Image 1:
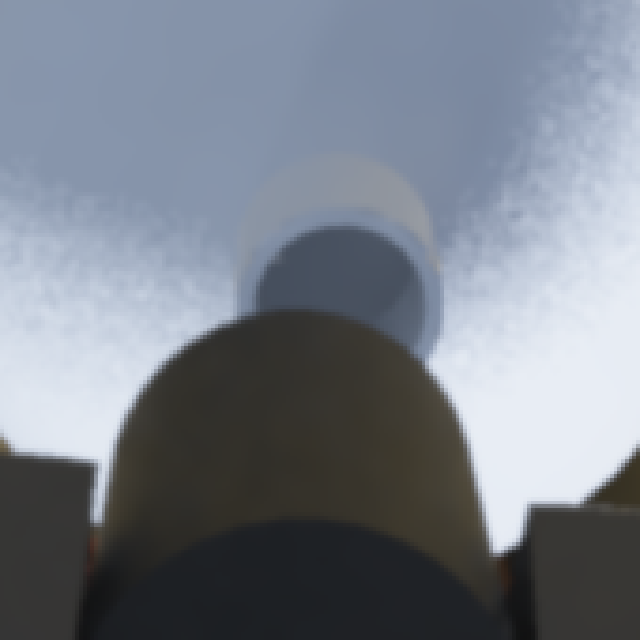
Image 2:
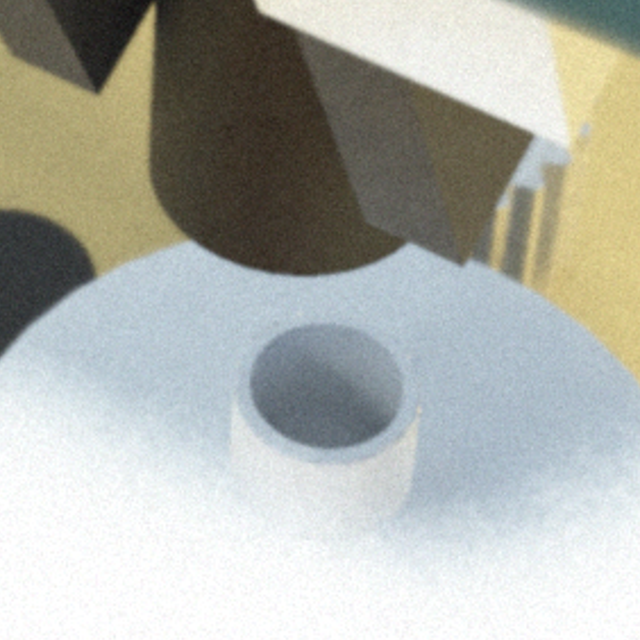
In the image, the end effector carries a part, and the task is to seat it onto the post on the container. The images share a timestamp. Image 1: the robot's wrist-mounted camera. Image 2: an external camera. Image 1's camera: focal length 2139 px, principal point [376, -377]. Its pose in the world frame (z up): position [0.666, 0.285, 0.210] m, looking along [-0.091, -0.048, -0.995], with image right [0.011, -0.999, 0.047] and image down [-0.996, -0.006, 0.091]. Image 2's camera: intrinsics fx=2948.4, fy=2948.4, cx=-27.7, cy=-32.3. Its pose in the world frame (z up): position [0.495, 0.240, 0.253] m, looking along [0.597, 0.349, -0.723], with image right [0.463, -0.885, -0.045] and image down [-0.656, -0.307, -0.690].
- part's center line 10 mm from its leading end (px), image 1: [293, 579]
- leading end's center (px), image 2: [294, 169]
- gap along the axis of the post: 22.3 mm

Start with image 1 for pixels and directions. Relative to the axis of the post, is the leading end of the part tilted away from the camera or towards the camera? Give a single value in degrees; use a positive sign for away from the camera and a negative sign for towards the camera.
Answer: 4

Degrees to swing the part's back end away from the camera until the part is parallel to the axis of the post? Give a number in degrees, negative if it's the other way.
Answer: 4
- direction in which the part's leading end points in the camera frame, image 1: [-0.05, -0.02, 1.00]
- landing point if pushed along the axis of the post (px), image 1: [288, 312]

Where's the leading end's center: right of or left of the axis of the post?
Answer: left

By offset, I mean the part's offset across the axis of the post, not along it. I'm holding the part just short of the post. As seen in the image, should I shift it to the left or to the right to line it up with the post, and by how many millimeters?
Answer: To the right, 3.2 mm
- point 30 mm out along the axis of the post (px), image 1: [359, 562]
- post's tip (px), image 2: [326, 385]

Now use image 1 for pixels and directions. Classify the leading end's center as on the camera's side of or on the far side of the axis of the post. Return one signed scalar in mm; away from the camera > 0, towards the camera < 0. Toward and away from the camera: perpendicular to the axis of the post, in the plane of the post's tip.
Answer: 0.0
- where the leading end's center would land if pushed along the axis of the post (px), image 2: [283, 370]
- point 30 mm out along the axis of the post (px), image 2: [346, 106]
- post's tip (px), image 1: [340, 308]
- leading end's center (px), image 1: [291, 488]
